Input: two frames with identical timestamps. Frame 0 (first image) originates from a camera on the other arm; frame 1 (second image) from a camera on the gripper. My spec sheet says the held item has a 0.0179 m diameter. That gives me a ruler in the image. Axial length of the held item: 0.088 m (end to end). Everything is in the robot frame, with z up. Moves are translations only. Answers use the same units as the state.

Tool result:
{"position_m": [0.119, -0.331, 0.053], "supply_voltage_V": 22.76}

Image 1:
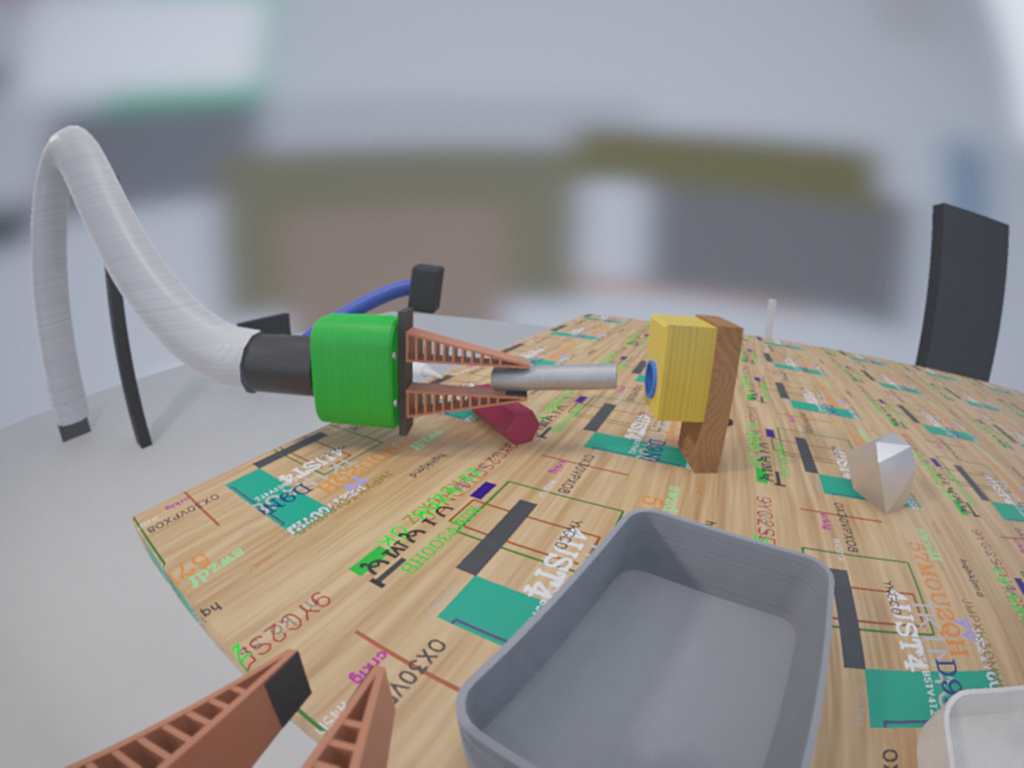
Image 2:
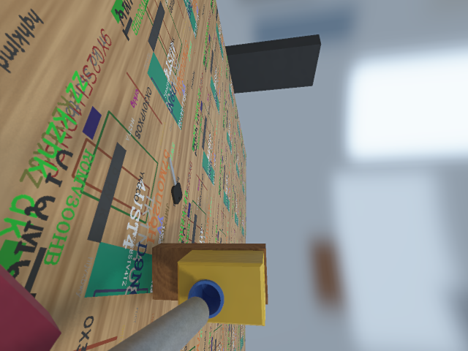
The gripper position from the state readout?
[0.119, -0.331, 0.053]
